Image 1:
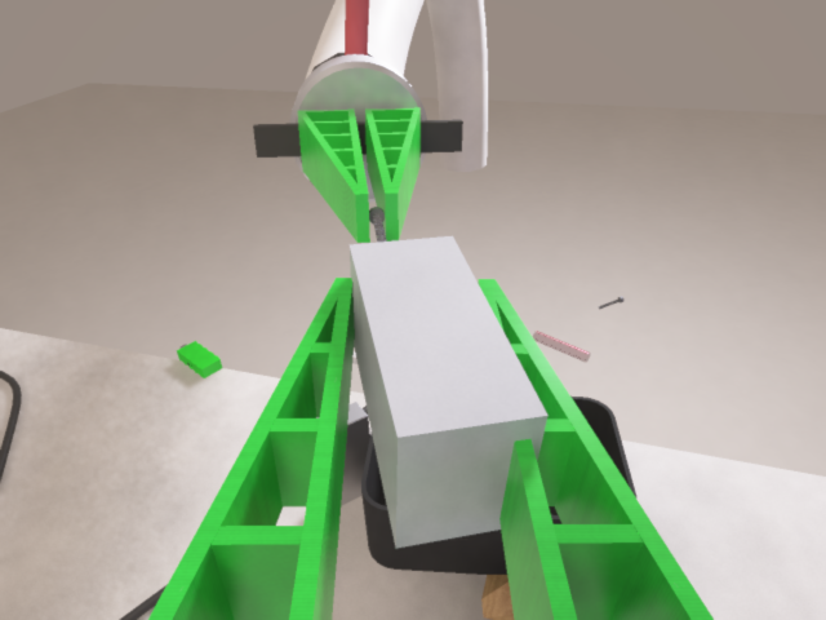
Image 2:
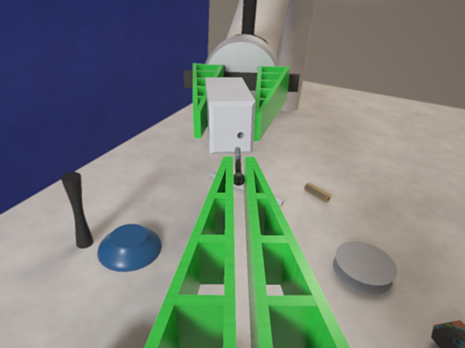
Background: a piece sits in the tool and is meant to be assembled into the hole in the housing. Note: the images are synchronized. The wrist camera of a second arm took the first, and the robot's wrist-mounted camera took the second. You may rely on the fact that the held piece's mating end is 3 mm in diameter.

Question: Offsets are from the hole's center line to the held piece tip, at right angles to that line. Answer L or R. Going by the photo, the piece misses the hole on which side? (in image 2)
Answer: L
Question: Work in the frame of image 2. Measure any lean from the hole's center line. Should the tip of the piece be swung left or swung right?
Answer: It should be swung left.
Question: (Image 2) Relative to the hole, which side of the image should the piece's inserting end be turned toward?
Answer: Left
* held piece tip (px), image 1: (382, 243)
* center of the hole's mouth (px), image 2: (240, 135)
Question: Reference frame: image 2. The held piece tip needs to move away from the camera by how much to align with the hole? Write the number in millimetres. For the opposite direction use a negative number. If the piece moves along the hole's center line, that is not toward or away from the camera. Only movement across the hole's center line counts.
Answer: 4.3
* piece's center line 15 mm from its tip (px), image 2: (238, 165)
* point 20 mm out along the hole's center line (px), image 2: (245, 149)
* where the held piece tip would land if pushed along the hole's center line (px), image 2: (232, 131)
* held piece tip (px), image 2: (237, 149)
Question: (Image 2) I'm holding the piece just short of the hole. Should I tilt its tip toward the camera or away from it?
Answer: Away from the camera.
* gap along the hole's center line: 26.3 mm
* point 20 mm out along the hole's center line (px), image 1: (369, 263)
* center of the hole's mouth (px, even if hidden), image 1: (380, 302)
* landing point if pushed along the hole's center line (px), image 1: (398, 291)
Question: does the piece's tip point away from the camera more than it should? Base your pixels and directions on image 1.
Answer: no
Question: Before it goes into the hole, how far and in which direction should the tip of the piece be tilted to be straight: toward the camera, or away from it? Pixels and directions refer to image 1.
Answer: 10° away from the camera
